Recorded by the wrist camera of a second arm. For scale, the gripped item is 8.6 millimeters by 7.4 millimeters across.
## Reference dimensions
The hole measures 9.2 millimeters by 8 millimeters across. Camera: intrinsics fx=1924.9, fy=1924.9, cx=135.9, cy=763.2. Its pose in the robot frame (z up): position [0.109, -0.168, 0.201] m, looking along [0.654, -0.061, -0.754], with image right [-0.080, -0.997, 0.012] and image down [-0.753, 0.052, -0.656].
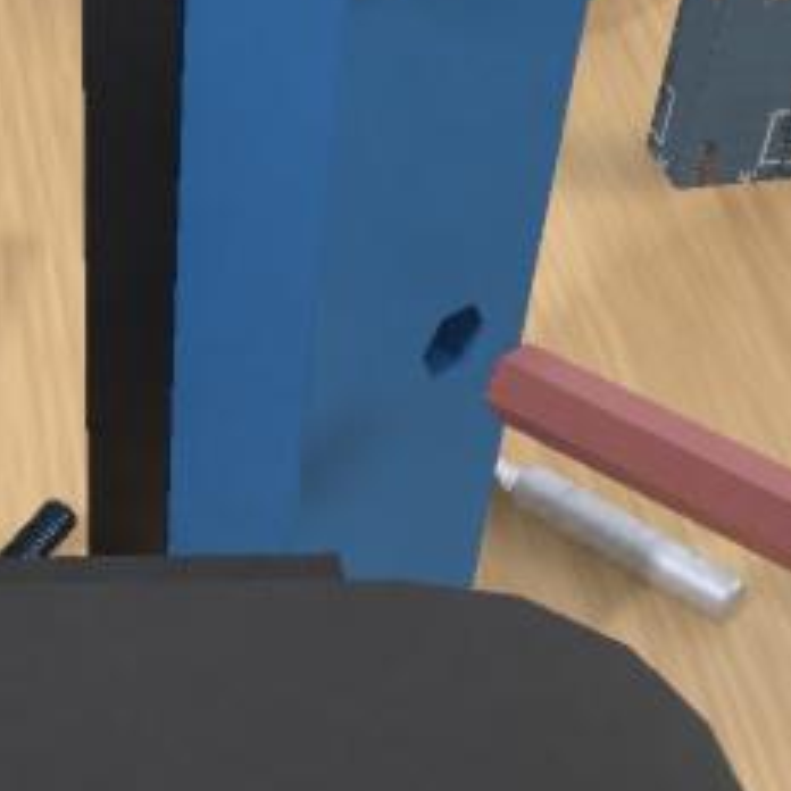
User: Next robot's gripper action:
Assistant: Swing the gripped item's back end 8 degrees down in the image, pivoting on its tip. Move the gripped item 1.1 mm away from the camera. Then slide it straight in.
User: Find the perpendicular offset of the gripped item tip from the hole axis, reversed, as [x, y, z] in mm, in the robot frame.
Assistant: [0.4, -0.6, -0.9]
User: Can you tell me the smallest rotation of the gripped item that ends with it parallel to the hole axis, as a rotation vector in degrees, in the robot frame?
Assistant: [3, -4, -6]
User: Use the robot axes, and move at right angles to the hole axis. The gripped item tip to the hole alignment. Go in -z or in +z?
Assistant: -z
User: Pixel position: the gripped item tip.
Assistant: [507, 378]
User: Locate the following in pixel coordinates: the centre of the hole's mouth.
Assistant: [454, 342]
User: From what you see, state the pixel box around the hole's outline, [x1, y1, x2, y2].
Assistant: [423, 305, 484, 378]
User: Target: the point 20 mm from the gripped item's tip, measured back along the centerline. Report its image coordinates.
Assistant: [666, 458]
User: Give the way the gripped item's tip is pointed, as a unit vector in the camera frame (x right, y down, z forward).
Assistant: [-0.68, -0.50, 0.54]
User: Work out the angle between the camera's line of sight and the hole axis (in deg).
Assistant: 58 degrees
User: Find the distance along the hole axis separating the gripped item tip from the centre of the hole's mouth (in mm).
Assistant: 8.7 mm
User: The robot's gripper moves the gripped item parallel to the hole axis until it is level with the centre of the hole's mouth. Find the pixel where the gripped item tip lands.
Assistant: [450, 337]
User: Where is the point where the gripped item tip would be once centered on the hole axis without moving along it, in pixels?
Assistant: [510, 383]
